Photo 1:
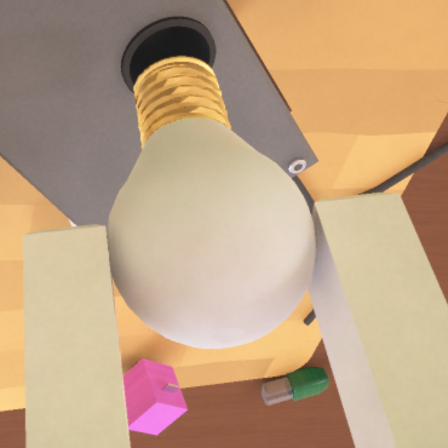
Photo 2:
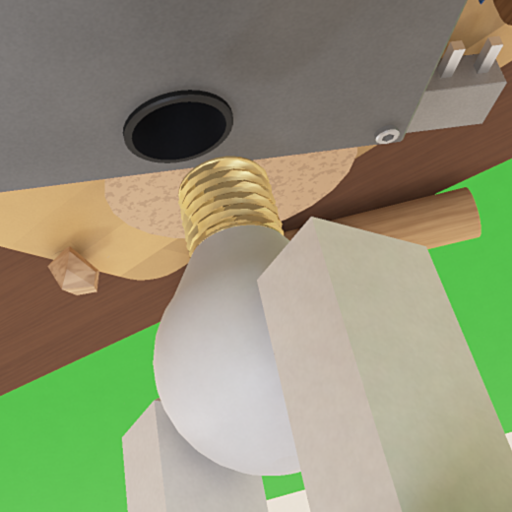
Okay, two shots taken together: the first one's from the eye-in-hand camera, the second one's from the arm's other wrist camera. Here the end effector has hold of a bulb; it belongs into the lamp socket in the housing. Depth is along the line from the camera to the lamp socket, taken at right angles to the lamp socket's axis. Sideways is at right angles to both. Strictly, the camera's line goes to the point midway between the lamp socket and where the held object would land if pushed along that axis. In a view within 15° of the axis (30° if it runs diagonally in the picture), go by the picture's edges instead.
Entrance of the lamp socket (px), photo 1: (170, 63)
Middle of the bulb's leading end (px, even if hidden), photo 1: (174, 85)
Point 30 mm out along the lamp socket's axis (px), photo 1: (219, 151)
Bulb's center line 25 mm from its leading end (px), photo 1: (196, 183)
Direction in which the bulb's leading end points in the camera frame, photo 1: [-0.07, -0.74, 0.66]
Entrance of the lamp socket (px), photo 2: (179, 132)
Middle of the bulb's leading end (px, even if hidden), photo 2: (222, 186)
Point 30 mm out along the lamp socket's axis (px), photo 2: (207, 270)
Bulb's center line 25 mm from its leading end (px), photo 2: (248, 296)
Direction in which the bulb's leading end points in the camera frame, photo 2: [-0.09, -0.76, 0.64]
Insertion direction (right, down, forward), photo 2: [-0.13, -0.87, 0.48]
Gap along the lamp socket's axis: 14 mm
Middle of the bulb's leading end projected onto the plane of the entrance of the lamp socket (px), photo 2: (208, 125)
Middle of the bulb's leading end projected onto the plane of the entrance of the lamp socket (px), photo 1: (154, 48)

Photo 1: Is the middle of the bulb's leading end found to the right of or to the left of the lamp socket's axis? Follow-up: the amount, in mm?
1 mm left

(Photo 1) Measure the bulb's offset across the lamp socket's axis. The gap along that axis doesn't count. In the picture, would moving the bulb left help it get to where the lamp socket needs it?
No

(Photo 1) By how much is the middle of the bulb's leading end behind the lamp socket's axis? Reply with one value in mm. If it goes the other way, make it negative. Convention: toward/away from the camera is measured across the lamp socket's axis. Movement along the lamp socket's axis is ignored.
-6

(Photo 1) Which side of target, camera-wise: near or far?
Near.

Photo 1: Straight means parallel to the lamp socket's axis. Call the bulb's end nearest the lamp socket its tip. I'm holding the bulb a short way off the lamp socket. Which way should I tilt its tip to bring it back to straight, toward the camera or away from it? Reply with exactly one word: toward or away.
away

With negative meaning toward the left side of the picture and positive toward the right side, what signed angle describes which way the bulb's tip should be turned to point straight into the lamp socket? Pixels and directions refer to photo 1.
-11°

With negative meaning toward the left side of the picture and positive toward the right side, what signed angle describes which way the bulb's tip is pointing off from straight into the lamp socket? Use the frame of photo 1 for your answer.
+11°
